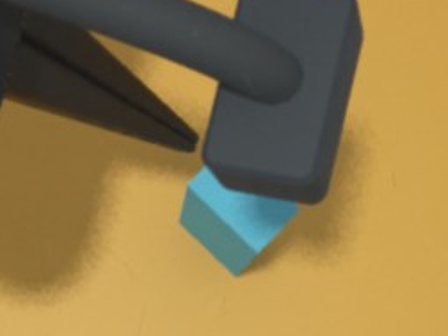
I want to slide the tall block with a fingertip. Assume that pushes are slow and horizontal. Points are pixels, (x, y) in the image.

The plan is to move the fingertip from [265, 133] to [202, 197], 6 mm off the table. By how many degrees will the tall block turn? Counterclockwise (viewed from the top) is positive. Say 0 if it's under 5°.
25
